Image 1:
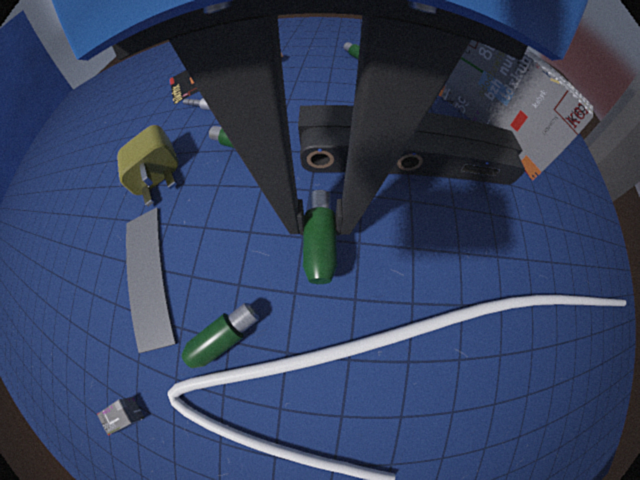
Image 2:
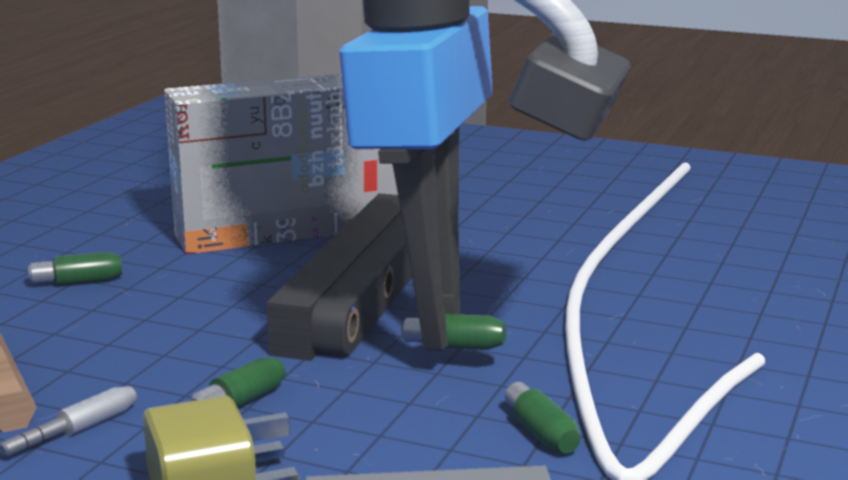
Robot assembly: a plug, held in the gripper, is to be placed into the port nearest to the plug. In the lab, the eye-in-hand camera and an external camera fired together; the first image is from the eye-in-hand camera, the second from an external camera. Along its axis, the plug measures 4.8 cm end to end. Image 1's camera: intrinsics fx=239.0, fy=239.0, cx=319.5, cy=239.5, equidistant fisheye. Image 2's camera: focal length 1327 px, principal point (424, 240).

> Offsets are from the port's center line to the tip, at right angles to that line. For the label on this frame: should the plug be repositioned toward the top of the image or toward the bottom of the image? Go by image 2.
Bottom

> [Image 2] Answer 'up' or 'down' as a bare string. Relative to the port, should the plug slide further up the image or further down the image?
down

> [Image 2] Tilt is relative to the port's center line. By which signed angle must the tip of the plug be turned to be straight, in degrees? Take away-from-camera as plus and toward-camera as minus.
-2°

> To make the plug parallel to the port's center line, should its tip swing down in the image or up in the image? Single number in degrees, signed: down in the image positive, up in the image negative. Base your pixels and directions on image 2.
-5

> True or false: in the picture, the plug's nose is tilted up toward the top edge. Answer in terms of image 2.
False
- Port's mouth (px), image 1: (320, 159)
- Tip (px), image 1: (320, 193)
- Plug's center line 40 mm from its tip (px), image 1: (320, 263)
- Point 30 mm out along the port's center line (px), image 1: (320, 202)
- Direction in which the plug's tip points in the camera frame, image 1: [0.00, -0.90, 0.44]
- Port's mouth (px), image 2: (353, 325)
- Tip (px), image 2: (403, 329)
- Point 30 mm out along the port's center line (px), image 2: (413, 332)
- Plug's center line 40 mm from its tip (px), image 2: (486, 332)
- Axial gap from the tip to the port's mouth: 25.0 mm
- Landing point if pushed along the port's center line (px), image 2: (353, 323)
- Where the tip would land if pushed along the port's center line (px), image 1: (320, 158)

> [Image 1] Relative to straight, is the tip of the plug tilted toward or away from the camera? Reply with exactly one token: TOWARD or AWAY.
AWAY
